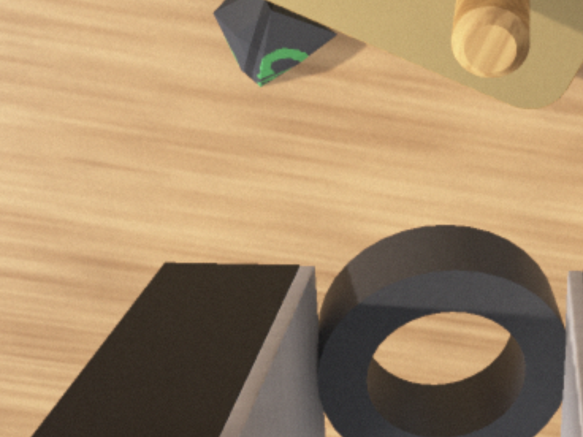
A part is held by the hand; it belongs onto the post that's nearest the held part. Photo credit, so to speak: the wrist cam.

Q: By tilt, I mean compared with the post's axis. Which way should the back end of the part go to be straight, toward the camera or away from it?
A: Away from the camera, by 7.1°.
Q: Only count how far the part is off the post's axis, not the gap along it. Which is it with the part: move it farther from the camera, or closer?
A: Move it closer to the camera, 2 mm.
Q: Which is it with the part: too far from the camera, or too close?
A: Too far from the camera, 2 mm.
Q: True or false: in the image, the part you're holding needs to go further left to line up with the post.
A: False
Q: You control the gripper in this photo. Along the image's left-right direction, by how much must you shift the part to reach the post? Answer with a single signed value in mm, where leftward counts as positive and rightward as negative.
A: -4 mm
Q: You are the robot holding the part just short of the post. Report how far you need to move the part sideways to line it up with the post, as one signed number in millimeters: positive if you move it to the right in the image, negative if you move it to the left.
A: +4 mm
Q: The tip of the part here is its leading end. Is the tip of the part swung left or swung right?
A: It's swung left.
